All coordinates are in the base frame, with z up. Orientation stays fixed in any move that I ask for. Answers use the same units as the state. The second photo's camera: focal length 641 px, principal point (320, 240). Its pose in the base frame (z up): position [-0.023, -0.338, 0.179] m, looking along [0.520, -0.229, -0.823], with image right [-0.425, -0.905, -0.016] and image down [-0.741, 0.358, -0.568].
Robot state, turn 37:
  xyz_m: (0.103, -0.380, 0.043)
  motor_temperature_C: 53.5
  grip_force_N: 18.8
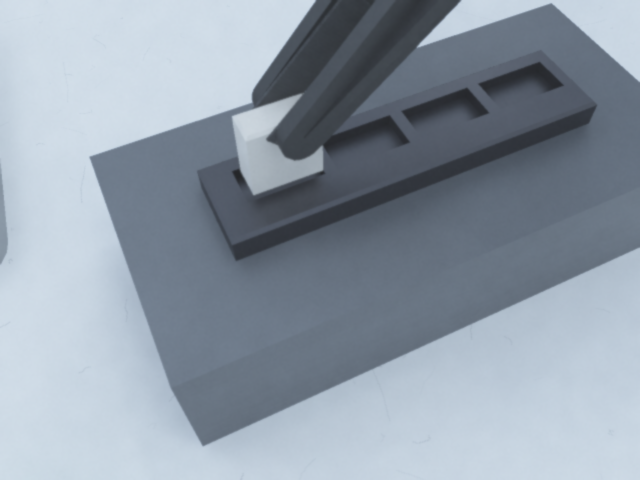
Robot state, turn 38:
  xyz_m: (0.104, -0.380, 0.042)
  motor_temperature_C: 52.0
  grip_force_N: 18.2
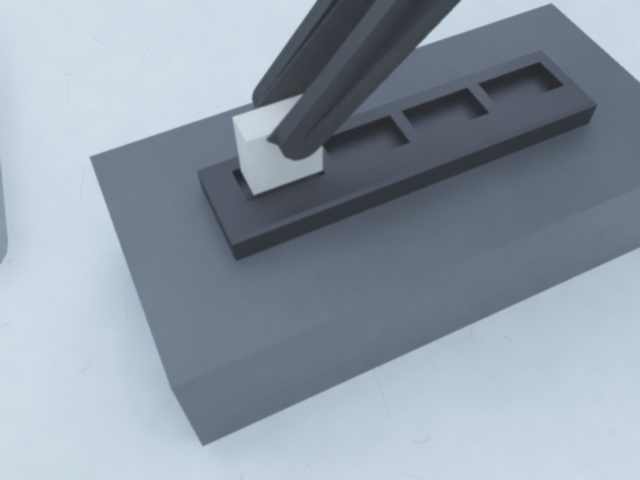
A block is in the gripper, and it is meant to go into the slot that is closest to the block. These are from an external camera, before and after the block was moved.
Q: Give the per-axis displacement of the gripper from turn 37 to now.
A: (0.001, 0.000, -0.001)
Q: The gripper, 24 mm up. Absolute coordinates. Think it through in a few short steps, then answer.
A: Now at (0.104, -0.380, 0.042)
Move by (0.000, 0.000, 0.024)
x: 0.104 + 0.000 = 0.104
y: -0.380 + 0.000 = -0.380
z: 0.042 + 0.024 = 0.066
=> (0.104, -0.380, 0.066)
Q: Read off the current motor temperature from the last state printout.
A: 52.0 C
